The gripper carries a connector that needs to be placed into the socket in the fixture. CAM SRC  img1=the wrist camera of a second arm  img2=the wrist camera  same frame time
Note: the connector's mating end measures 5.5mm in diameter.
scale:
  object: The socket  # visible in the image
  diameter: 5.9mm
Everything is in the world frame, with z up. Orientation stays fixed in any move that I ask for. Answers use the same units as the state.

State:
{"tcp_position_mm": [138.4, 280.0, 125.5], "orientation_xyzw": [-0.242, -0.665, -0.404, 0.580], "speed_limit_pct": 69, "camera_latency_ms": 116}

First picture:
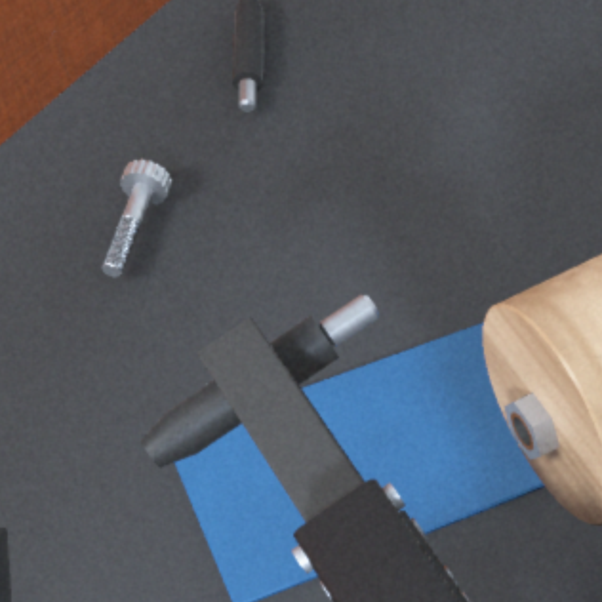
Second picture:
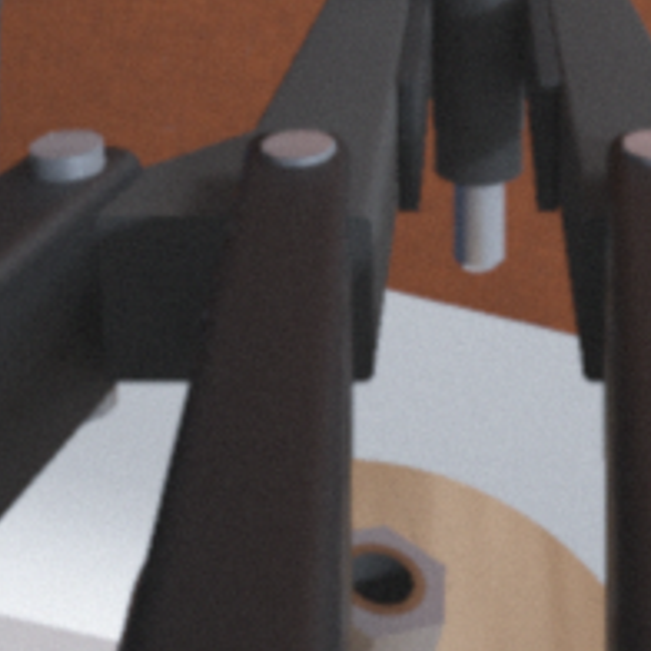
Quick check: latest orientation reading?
[-0.242, -0.665, -0.404, 0.580]

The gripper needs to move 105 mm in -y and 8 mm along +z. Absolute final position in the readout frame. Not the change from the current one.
[138.4, 175.0, 133.5]
